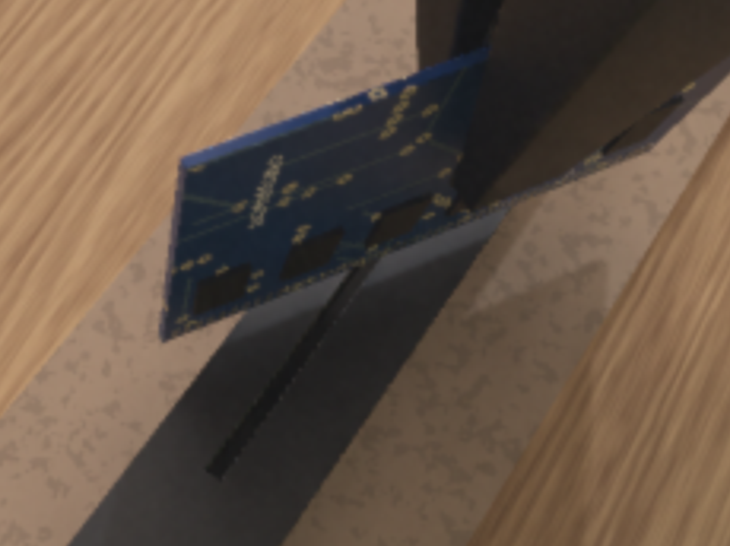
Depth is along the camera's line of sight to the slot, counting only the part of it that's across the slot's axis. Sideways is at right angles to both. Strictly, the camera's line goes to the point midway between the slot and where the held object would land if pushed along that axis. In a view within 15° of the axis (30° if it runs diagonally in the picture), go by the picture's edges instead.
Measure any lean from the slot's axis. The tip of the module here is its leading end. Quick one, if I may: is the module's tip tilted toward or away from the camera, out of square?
Away
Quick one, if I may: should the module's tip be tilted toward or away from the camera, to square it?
Toward
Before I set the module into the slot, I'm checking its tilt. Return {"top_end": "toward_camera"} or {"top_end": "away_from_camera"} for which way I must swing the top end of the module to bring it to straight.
{"top_end": "away_from_camera"}
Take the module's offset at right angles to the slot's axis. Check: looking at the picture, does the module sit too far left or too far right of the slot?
Too far right
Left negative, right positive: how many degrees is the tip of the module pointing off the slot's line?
-5°
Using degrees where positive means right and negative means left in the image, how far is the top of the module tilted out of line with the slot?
5°
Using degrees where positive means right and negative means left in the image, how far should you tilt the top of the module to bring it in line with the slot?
-5°
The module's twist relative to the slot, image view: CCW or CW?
CW
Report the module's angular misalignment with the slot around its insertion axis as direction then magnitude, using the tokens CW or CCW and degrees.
CW 31
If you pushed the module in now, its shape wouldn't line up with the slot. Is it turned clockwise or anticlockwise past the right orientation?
It's turned clockwise past it.
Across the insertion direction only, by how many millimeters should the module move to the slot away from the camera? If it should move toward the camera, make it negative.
-4.5 mm
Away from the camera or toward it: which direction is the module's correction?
Toward the camera.
